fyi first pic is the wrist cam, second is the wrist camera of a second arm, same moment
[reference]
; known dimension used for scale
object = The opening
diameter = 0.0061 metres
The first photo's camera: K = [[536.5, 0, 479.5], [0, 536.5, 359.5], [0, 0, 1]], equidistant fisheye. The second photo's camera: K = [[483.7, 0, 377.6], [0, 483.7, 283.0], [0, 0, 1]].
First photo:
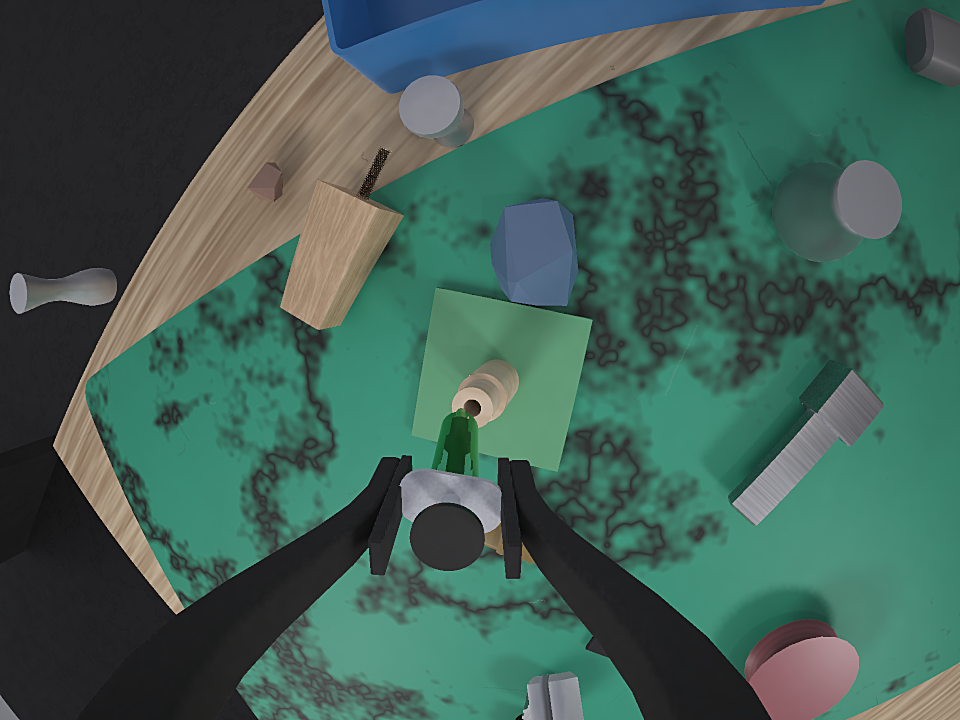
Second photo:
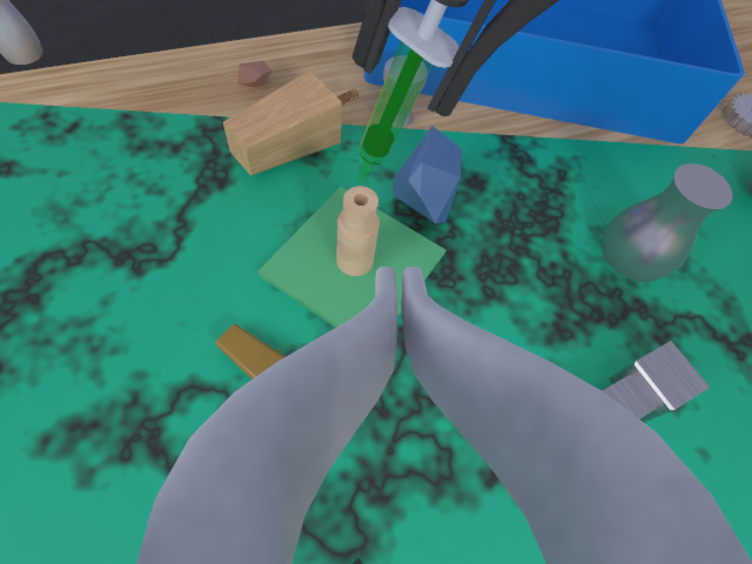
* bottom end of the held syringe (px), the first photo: (461, 413)
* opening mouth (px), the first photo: (472, 408)
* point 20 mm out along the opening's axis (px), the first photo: (457, 424)
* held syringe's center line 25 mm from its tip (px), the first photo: (458, 437)
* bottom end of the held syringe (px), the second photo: (361, 179)
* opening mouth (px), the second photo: (360, 199)
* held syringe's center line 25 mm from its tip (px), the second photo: (379, 137)
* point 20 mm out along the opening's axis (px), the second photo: (364, 165)
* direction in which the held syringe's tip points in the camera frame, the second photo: [-0.29, 0.39, 0.88]
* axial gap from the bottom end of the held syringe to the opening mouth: 10.8 mm
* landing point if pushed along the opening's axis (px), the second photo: (359, 197)
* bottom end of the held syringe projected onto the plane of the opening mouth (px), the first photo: (469, 405)
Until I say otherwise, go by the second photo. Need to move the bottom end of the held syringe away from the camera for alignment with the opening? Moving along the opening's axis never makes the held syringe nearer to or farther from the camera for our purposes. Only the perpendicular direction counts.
no
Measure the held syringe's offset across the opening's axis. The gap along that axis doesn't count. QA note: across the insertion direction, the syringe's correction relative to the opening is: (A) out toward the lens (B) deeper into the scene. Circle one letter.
A
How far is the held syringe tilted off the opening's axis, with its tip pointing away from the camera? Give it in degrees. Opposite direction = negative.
4.6
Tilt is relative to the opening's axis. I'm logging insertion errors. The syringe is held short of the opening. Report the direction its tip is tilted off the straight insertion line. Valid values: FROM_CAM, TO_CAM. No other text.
FROM_CAM
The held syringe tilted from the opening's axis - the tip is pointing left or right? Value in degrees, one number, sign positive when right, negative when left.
-11.6
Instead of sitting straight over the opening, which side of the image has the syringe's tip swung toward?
Left
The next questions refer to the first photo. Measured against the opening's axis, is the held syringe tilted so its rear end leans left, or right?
right
